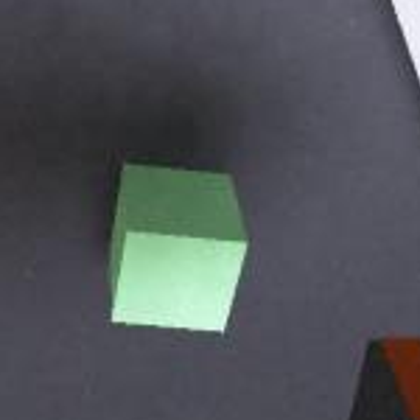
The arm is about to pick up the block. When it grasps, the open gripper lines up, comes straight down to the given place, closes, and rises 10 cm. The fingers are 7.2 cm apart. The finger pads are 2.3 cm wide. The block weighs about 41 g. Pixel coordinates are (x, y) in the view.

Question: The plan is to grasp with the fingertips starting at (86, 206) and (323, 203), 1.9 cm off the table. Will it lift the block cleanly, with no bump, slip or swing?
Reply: Yes
